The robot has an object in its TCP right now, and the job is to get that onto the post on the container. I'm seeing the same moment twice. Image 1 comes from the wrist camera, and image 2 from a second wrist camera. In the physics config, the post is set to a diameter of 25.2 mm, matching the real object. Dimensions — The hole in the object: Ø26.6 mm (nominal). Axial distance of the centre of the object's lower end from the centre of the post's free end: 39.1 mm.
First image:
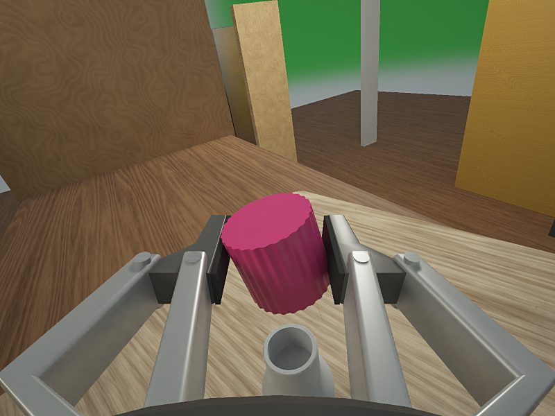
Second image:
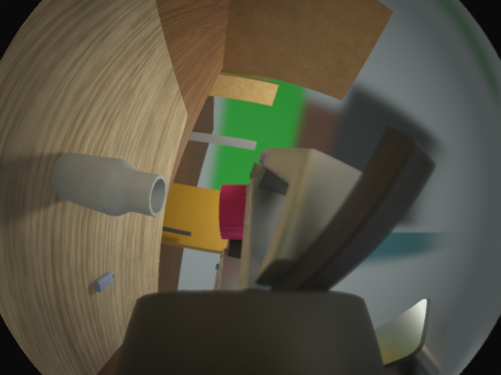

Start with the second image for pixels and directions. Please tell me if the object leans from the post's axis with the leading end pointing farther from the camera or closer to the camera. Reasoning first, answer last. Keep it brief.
If it were straight, the object would be seen about 88° from end-on
It's seen about 83° from end-on
Its tail end leans 88 - 83 = 5° closer to the camera, so its leading end points farther from the camera
=> Farther
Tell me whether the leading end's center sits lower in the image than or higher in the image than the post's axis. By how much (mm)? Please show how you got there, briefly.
Leading end at x=222, y=211, post at x=158, y=196
Gap along the axis ≈ 39.1 mm
Pushed straight on, it lands at x=161, y=201
Its miss has a component of 4.5 px down in the image
Scale that way ≈ 1.66 px/mm
Offset = 4.5 / 1.66 = 2.7 mm
=> Lower, 2.7 mm
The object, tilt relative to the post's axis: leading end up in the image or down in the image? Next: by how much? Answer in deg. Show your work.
Leading end at x=222, y=211
10 mm back along its center line: x=239, y=212
If it were straight, that would be at x=239, y=214
The difference has a component of 2.4 px up in the image
At about 1.69 px/mm, that's 2.4 / 1.69 = 1.4 mm
Its tail end leans asin(1.4 / 10) = 8° that way, so its leading end points down in the image
=> Down, 8°
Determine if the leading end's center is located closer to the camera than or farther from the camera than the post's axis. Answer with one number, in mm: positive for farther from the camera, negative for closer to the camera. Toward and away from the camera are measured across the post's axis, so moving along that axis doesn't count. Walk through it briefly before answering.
The second image: leading end at x=222, y=211, post at x=158, y=196
The first image: leading end at x=290, y=279, post at x=289, y=347
Let g be the gap along the axis, d the offset away from the second image's camera, and s the offset downward in the second image
s ≈ 2.7 mm
In the second image it looks 38.1 mm out along the axis: 0.92 g + 0.39 d - 0.01 s = 38.1
In the first image it looks 5.9 mm across the axis (right is positive): 0.75 d + 0.66 s = 5.9
Solving: g = 39.1 mm, d = 5.5 mm
=> 5.5
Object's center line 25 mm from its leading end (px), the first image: x=269, y=228
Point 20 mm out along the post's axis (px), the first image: x=283, y=318
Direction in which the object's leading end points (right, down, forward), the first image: [0.32, 0.82, 0.47]
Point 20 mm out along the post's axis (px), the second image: x=190, y=201
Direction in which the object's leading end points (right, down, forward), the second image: [-1.00, 0.00, -0.03]
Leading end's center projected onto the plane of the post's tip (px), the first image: x=301, y=340
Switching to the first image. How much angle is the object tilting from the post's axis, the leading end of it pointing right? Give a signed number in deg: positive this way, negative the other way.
10
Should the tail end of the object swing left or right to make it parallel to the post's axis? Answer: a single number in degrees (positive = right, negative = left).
10
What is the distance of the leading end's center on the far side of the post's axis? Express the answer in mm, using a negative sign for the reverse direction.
1.9
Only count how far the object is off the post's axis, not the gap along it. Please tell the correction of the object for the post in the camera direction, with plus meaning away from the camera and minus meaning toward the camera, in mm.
-1.9 mm
